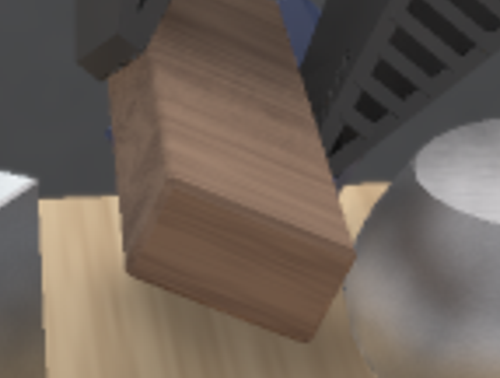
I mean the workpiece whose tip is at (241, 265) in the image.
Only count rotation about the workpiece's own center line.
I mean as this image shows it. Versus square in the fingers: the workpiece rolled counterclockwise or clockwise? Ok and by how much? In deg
counterclockwise, 15°
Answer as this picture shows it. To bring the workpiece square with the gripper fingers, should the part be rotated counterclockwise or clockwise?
clockwise
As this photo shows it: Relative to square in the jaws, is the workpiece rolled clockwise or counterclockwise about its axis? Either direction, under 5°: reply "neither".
counterclockwise
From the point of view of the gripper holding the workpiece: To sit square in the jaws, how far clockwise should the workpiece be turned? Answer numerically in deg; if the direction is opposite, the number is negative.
-15
